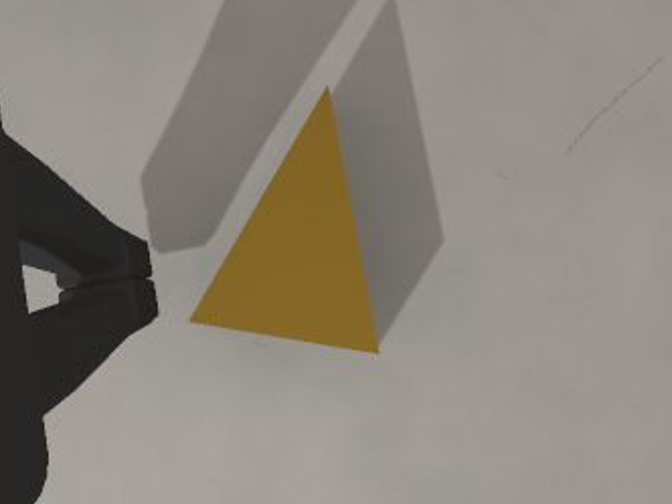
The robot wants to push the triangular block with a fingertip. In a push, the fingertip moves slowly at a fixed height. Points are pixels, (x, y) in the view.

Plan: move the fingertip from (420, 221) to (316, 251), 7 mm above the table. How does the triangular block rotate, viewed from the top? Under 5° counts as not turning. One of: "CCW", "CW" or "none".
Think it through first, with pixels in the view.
In the view, it goes mostly left.
The center of mass is at (301, 253).
The push's line passes through the center of mass.
Pushing left, through the center of mass, slides it with almost no turn.
Answer: none
